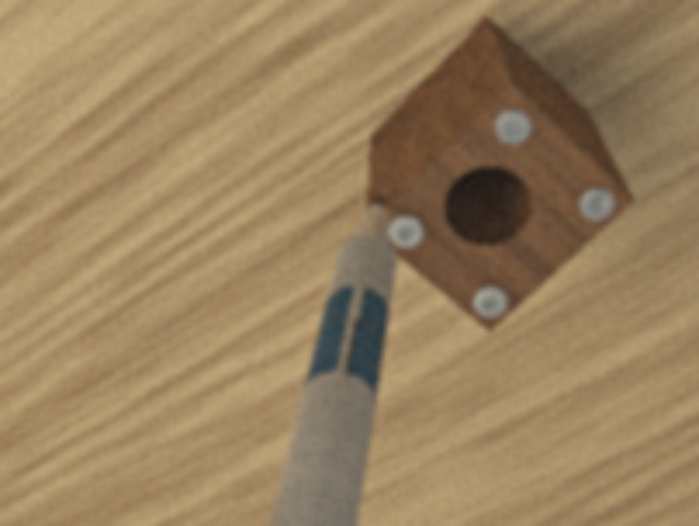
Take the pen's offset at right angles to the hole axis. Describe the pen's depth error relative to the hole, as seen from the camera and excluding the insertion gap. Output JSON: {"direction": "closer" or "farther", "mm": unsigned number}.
{"direction": "closer", "mm": 4.8}
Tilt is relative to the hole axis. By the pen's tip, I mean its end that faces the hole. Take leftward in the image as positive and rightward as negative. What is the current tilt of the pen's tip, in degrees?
-5°
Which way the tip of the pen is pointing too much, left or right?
It points too much to the right.
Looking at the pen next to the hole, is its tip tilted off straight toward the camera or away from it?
Its tip is tilted off toward the camera.
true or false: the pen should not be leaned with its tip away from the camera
false
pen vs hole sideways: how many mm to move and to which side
20.2 mm, right
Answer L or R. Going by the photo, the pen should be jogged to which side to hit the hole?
R
